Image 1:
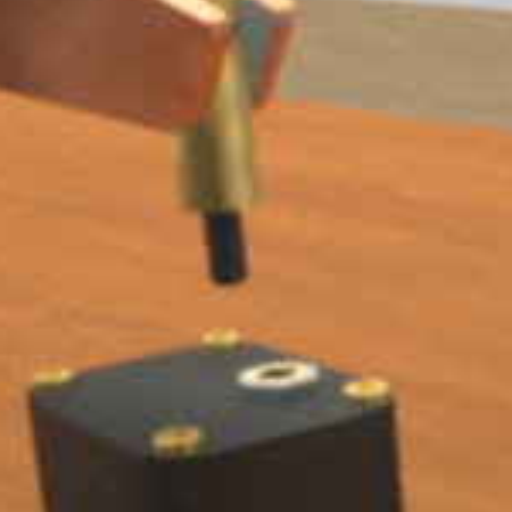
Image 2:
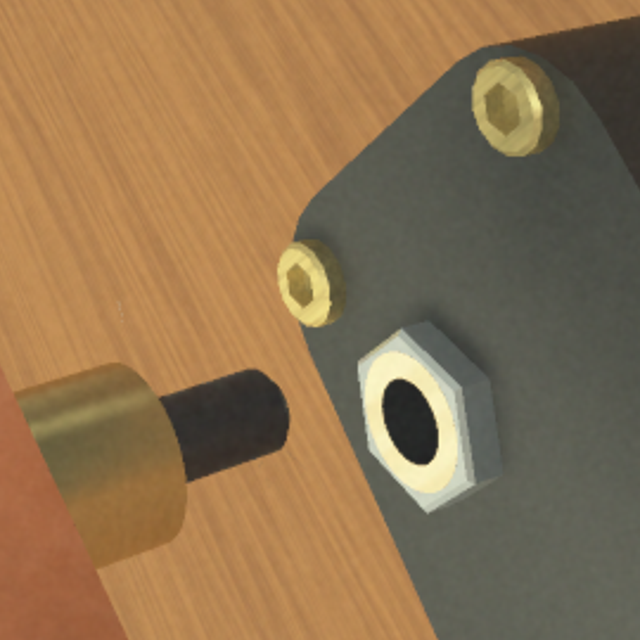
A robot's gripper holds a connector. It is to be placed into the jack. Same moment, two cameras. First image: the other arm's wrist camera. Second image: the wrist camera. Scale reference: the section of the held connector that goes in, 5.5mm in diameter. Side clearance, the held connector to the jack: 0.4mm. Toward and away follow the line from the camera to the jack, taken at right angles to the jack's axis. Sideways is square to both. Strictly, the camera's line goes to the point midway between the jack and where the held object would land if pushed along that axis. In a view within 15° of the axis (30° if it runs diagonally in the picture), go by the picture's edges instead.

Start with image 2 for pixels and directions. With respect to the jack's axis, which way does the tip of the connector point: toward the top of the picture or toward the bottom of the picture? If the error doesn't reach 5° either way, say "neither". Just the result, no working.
neither
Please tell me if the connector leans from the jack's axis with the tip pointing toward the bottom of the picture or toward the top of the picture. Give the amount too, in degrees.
Up, 2°
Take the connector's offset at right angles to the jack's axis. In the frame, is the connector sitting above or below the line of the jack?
Above
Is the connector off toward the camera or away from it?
toward
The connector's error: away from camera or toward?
Toward the camera.
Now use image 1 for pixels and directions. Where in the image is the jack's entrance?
[277, 373]
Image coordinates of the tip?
[229, 283]
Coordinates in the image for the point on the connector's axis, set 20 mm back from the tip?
[212, 141]
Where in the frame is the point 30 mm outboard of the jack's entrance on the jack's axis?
[256, 170]
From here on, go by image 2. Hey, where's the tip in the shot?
[271, 406]
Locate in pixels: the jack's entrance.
[410, 421]
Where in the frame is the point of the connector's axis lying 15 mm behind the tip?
[82, 470]
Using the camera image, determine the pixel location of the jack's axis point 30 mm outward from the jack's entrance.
[54, 533]
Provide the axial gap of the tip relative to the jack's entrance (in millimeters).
15 mm
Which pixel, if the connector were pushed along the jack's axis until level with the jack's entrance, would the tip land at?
[447, 354]
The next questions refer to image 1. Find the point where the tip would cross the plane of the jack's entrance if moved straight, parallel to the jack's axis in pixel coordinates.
[241, 387]
